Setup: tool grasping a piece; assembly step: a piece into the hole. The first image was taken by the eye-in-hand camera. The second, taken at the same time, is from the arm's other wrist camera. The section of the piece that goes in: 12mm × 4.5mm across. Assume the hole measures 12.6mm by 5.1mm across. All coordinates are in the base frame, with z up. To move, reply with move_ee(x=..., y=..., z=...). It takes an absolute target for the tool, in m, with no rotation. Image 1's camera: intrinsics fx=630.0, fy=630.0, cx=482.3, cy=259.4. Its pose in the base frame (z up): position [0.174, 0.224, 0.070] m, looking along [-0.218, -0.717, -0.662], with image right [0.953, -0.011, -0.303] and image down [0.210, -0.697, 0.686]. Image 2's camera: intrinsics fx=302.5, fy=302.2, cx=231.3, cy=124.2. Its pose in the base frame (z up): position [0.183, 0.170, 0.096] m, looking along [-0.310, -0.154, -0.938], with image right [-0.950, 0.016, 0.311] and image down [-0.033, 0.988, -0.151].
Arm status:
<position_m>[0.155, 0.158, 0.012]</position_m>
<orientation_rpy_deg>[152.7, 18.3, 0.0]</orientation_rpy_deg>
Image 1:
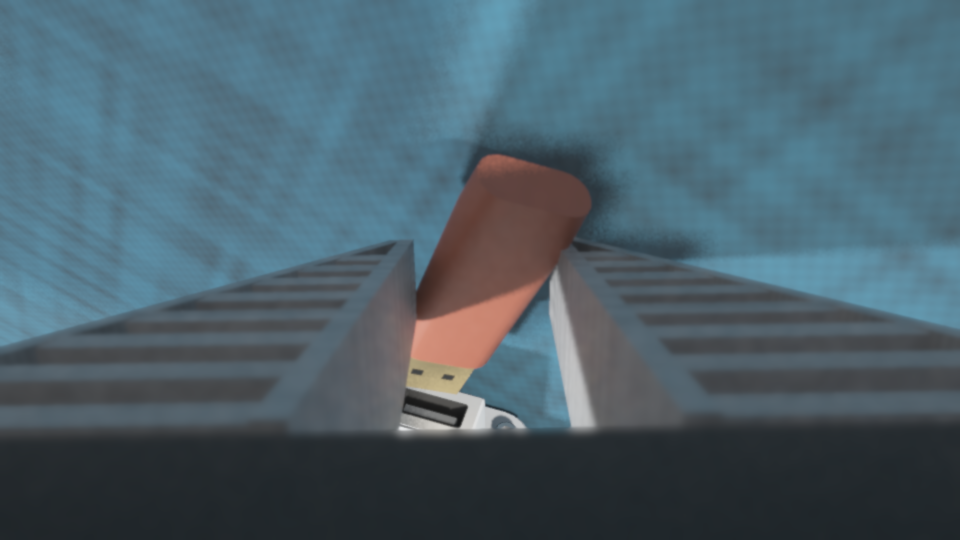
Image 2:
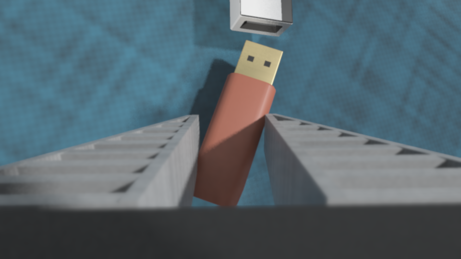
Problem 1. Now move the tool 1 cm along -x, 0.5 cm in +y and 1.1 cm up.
move_ee(x=0.145, y=0.163, z=0.023)

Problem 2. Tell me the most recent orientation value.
[152.7, 18.3, 0.0]

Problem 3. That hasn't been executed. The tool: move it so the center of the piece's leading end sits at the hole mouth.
move_ee(x=0.156, y=0.152, z=0.014)
